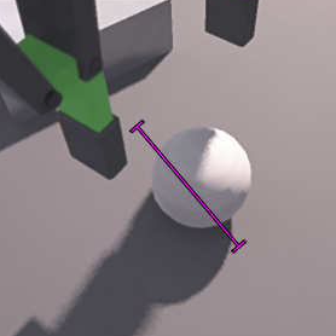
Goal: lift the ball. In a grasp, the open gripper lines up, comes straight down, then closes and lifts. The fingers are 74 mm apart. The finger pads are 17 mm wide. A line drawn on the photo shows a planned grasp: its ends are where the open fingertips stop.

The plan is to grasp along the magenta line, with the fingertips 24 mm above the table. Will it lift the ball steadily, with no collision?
Yes.
